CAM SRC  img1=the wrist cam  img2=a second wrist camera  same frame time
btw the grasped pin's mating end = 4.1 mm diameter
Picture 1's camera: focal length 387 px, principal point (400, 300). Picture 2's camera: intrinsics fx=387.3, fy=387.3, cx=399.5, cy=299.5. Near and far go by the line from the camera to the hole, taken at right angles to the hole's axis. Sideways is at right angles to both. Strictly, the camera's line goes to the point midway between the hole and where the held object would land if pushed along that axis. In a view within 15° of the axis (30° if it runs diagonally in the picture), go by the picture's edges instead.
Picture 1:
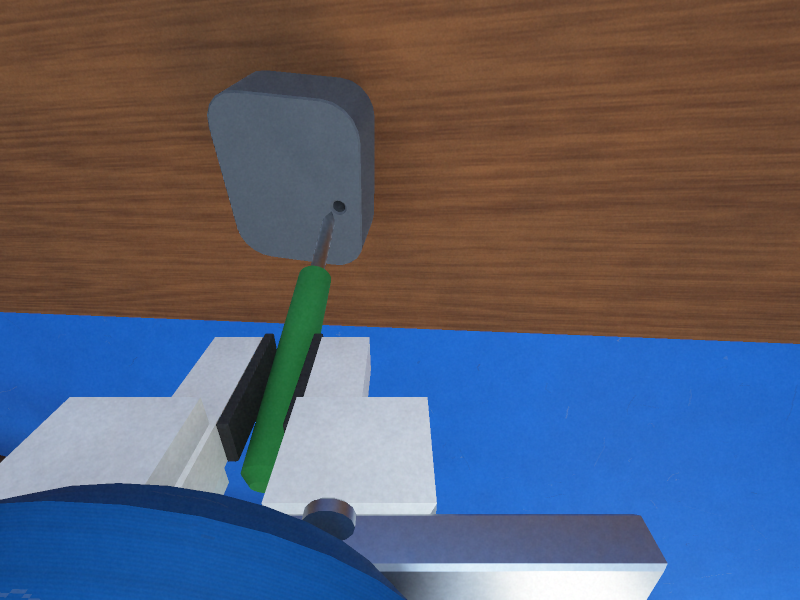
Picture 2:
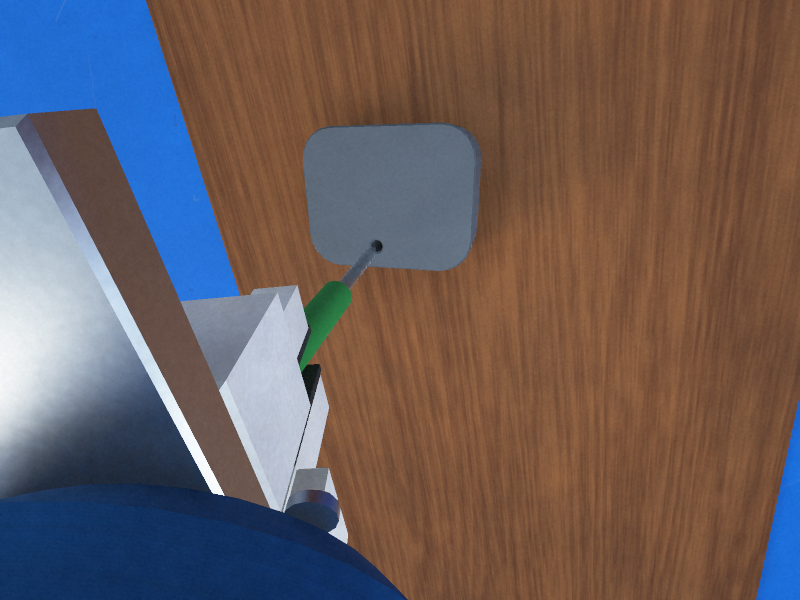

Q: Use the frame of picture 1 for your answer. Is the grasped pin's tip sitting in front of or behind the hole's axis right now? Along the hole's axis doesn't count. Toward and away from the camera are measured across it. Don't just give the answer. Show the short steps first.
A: Picture 1: tip at (331, 212), hole at (338, 207)
Picture 2: tip at (374, 247), hole at (376, 246)
Let g be the gap along the axis, d the offset away from picture 1's camera, and s the offset to the right in picture 1
s ≈ -1.5 mm
In picture 1 it looks 2.6 mm out along the axis: 0.56 g + 0.83 d + 0.01 s = 2.6
In picture 2 it looks 0.1 mm across the axis (down is positive): -0.9 d + 0.43 s = 0.1
Solving: g = 5.9 mm, d = -0.8 mm
Final answer: in front

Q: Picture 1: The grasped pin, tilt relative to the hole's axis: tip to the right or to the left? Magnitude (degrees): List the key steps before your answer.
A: Tip at (331, 212)
50 mm back along its center line: (305, 317)
If it were straight, that would be at (276, 314)
The difference has a component of 26.3 px to the right
At about 4.1 px/mm, that's 26.3 / 4.1 = 6.4 mm
Its back end leans asin(6.4 / 50) = 7° that way, so its tip points to the left
Final answer: 7 degrees left
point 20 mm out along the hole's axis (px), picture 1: (322, 239)
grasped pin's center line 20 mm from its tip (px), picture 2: (355, 271)
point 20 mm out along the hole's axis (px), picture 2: (357, 261)
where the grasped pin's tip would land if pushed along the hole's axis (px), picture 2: (379, 244)
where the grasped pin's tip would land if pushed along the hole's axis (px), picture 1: (335, 203)

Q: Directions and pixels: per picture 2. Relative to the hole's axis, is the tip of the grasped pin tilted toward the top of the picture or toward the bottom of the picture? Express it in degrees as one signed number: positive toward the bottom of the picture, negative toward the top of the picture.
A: -8

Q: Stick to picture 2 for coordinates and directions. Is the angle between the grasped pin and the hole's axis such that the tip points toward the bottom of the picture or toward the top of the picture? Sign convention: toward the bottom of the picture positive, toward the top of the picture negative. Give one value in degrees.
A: -8
